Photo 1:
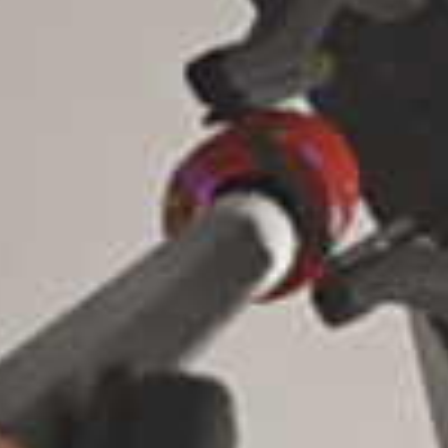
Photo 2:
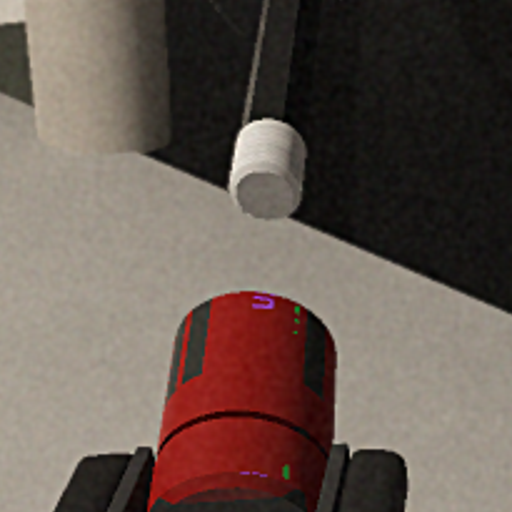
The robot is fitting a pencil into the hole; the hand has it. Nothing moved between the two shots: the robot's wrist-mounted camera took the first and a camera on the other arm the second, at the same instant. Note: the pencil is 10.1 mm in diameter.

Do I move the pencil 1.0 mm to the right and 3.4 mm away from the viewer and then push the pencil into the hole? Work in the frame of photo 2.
Yes. It's already straight, so go ahead.
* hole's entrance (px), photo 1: [249, 218]
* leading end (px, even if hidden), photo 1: [245, 241]
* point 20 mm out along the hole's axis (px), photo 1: [227, 243]
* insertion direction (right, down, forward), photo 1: [-0.07, -0.20, 0.98]
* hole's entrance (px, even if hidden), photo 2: [256, 351]
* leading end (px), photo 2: [264, 195]
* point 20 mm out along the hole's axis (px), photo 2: [265, 257]
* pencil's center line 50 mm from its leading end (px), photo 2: [289, 25]
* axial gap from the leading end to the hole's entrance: 29.6 mm
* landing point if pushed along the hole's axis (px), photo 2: [250, 330]
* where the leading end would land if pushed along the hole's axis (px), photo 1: [276, 205]
